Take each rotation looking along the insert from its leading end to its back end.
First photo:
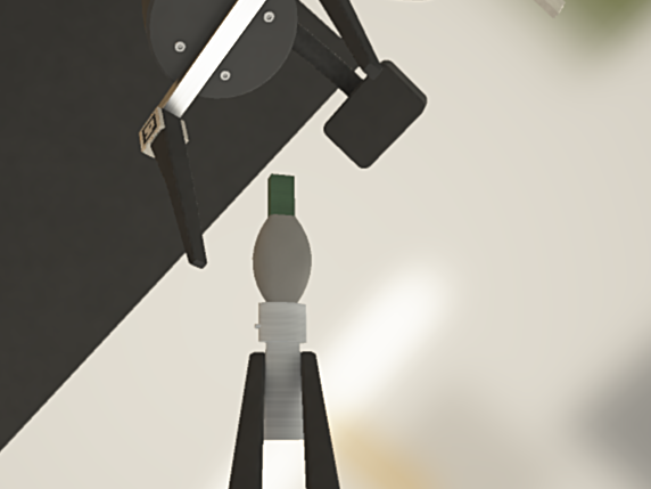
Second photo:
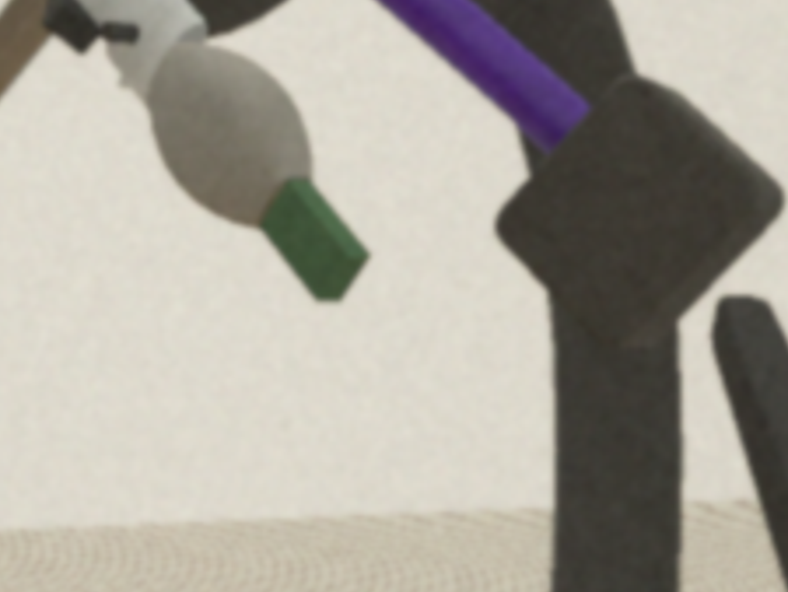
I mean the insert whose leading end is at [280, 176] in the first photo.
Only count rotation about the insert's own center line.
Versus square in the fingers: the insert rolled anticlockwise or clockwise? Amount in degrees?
anticlockwise, 16.3°
